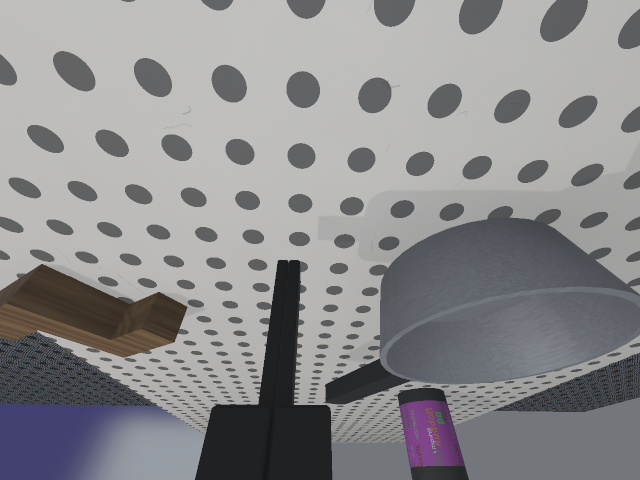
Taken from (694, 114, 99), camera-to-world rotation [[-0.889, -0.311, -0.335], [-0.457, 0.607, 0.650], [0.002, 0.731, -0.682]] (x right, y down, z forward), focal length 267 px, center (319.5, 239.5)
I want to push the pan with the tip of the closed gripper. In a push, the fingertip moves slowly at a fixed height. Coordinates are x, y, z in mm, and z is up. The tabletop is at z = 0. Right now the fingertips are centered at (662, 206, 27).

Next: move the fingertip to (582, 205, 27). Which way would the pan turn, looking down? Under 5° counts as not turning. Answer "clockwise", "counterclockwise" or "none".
none

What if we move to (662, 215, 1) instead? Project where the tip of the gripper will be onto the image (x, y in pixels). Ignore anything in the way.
(287, 239)

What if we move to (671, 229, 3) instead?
(262, 252)
